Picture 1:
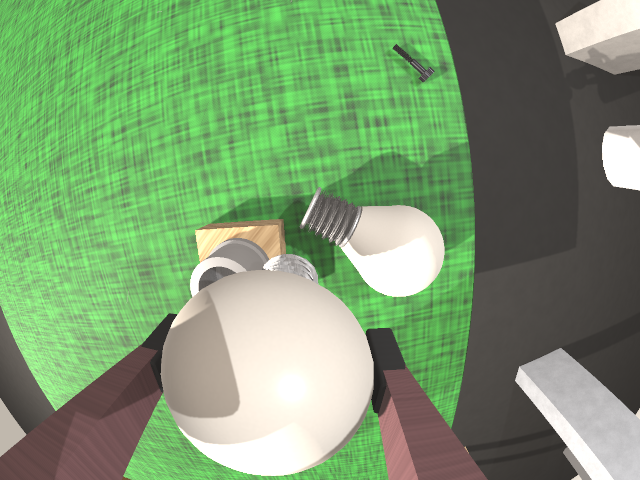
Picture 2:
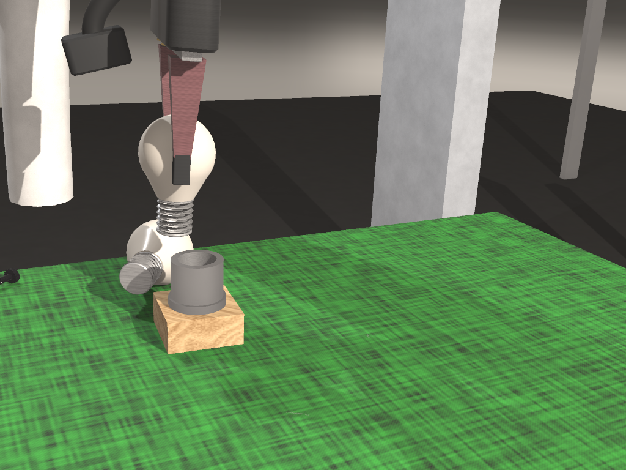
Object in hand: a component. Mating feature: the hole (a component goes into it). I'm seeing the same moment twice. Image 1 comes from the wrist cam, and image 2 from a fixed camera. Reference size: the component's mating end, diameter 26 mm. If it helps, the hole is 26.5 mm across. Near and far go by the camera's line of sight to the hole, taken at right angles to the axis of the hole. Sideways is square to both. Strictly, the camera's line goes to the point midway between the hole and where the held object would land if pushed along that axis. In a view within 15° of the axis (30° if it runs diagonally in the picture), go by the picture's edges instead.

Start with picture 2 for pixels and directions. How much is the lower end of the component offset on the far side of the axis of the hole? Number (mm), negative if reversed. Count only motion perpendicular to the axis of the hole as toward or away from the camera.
33.0
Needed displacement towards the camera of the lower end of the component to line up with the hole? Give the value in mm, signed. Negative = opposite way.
33.0
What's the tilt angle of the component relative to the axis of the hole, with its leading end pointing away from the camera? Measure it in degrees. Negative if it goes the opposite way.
-1
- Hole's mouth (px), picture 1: (222, 291)
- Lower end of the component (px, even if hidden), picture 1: (289, 280)
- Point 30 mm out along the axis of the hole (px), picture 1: (198, 320)
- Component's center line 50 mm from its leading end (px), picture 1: (271, 354)
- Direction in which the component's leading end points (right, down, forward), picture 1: [0.00, -0.28, 0.96]
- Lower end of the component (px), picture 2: (174, 231)
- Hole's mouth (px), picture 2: (197, 258)
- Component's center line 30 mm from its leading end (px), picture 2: (175, 191)
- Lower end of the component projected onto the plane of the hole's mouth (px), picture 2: (174, 242)
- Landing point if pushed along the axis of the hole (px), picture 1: (291, 273)
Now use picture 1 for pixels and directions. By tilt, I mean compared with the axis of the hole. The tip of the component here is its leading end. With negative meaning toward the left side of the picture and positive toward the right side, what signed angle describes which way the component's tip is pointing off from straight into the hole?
-2°
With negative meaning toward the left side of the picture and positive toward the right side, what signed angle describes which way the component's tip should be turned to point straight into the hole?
+2°
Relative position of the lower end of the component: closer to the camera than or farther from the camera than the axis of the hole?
Closer
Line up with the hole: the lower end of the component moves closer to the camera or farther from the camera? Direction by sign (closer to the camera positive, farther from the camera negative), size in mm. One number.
-27.4
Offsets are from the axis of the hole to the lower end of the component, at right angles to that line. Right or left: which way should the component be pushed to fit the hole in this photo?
It should be pushed to the left.
